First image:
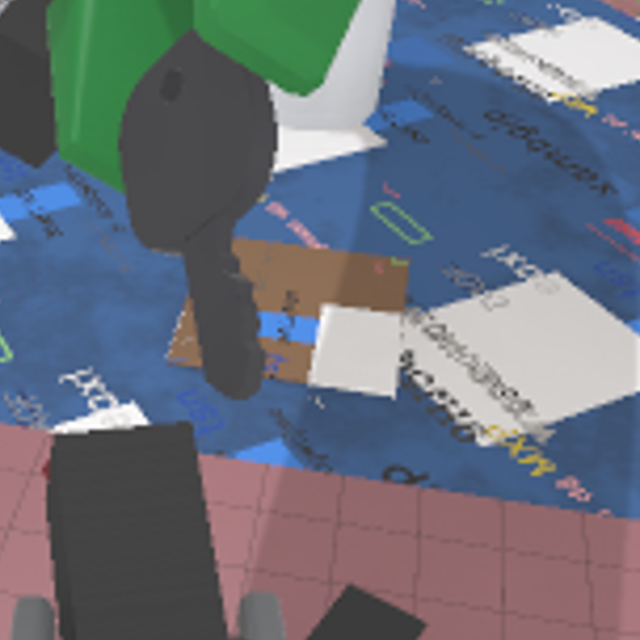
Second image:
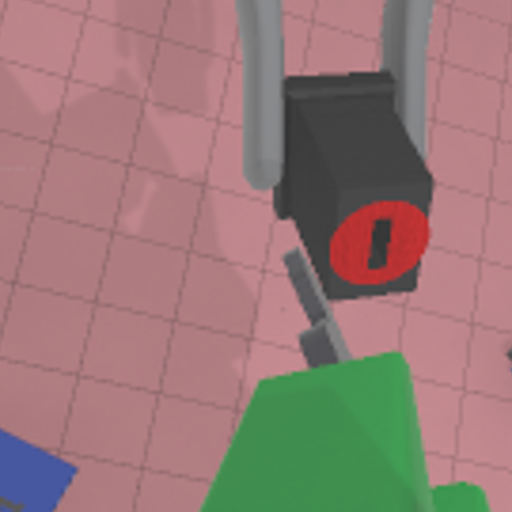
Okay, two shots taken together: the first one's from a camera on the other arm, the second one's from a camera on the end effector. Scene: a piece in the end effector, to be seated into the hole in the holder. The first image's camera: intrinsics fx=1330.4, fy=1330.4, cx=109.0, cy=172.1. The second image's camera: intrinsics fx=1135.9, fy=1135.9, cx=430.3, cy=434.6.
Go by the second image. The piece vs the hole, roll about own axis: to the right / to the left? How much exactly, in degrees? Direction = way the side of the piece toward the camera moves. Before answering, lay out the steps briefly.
Across its tip, its midline runs from [286, 260] to [302, 252]
Matched to the hole, that would run from [286, 257] to [302, 255]
So it's rolled about 28° to the left
=> 28° left

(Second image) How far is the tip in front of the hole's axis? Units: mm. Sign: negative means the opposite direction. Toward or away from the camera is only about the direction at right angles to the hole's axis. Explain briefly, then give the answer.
The second image: tip at [294, 256], hole at [380, 243]
The first image: tip at [243, 394], hole at [114, 462]
Let g be the gap along the axis, d the offset away from the second image's camera, and s the offset to the right in the second image
s ≈ -10.5 mm
In the second image it looks -3.3 mm out along the axis: 0.69 g + 0.72 d + 0.04 s = -3.3
In the first image it looks 4.6 mm out along the axis: 0.95 g - 0.28 d + 0.17 s = 4.6
Solving: g = 4.3 mm, d = -8.1 mm
=> 8.1

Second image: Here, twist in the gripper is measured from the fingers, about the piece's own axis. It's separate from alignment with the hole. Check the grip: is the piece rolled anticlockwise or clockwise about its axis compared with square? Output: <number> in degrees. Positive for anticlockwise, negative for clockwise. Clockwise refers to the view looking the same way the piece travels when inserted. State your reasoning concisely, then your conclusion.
Across its tip, its midline runs from [286, 260] to [302, 252]
Square in the fingers, that would run from [286, 260] to [302, 252]
So it's rolled about 0°
=> 0

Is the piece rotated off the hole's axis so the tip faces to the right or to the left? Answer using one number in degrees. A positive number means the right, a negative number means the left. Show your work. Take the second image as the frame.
Tip at [294, 256]
10 mm back along its center line: [317, 310]
If it were straight, that would be at [317, 311]
The difference has a component of 0.4 px to the right
At about 8.54 px/mm, that's 0.4 / 8.54 = 0.0 mm
Its rear end leans asin(0.0 / 10) = 0° that way
=> 0
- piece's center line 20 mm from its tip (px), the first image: [208, 215]
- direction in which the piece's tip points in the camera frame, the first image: [0.13, 0.85, -0.51]
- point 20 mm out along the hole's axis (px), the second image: [431, 349]
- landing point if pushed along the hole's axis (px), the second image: [285, 234]
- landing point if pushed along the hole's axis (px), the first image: [251, 437]
